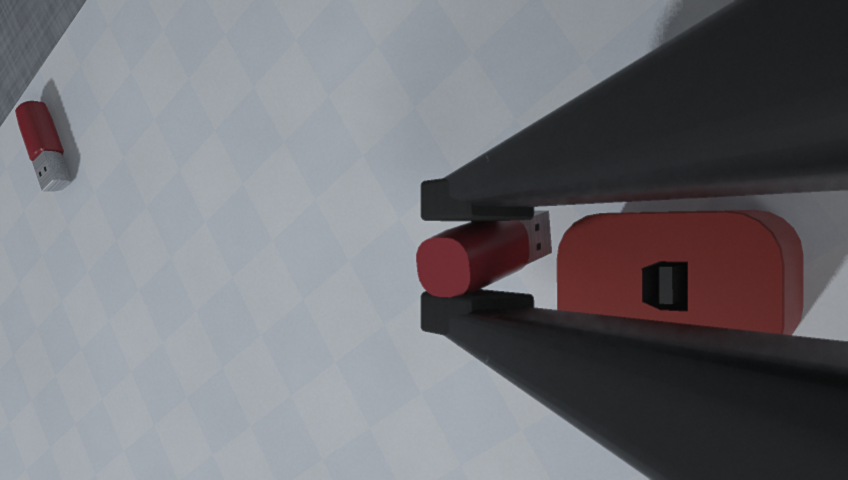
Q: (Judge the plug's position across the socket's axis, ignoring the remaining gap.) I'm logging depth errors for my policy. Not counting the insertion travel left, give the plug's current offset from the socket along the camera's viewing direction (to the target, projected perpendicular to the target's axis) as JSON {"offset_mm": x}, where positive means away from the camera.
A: {"offset_mm": 22}
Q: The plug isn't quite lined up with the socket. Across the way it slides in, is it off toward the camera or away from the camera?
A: away
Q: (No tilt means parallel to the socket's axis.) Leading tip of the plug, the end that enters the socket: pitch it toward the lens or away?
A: Away
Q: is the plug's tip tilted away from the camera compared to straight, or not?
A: no
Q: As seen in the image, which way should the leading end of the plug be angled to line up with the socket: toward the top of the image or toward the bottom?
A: bottom
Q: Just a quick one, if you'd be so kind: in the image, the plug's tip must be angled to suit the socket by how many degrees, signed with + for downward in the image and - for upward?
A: +7.8°
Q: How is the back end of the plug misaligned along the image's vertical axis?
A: Tilted down
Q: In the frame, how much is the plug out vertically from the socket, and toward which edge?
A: 14 mm, toward the top edge
